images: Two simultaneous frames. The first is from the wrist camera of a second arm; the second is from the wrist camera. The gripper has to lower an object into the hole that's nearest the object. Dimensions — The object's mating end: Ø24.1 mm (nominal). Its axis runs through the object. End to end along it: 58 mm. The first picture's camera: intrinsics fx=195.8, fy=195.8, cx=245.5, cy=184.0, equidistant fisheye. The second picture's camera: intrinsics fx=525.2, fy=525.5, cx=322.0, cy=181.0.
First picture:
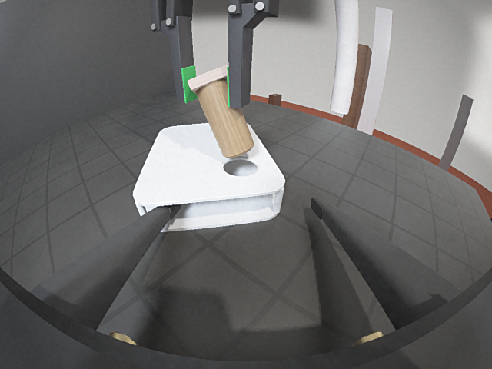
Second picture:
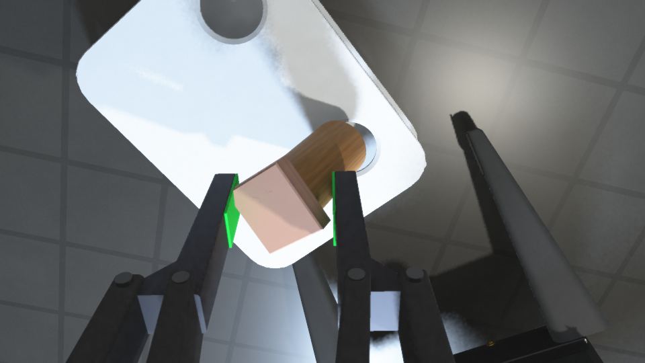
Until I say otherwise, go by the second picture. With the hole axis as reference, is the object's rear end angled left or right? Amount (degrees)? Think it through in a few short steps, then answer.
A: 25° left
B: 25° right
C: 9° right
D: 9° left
Tip at (341, 145)
50 mm back along its center line: (284, 200)
If it were straight, that would be at (345, 204)
The difference has a component of 61.3 px left
At about 2.91 px/mm, that's 61.3 / 2.91 = 21.1 mm
Its rear end leans asin(21.1 / 50) = 25° that way, so its tip points right
Final answer: A
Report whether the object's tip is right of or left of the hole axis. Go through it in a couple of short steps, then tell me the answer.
Tip at (341, 145), hole at (348, 149)
Gap along the axis ≈ 7.6 mm
Pushed straight in, it lands at (340, 138)
Its miss has a component of 6.9 px left
Scale that way ≈ 2.29 px/mm
Offset = 6.9 / 2.29 = 3.0 mm
Final answer: left
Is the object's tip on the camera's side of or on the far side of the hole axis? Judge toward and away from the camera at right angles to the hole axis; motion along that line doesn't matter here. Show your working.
The second picture: tip at (341, 145), hole at (348, 149)
The first picture: tip at (239, 151), hole at (240, 165)
Let g be the gap along the axis, d the offset away from the second picture's camera, and s the offset to the right in the second picture
s ≈ -3.0 mm
In the second picture it looks -1.8 mm out along the axis: 0.4 g + 0.91 d + 0.01 s = -1.8
In the first picture it looks 9.7 mm out along the axis: 0.86 g - 0.48 d - 0.19 s = 9.7
Solving: g = 7.7 mm, d = -5.3 mm
Final answer: camera's side
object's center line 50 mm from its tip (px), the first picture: (212, 86)
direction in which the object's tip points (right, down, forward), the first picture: [0.35, 0.84, 0.41]
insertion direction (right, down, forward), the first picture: [-0.03, 0.81, 0.59]
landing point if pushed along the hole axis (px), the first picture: (239, 161)
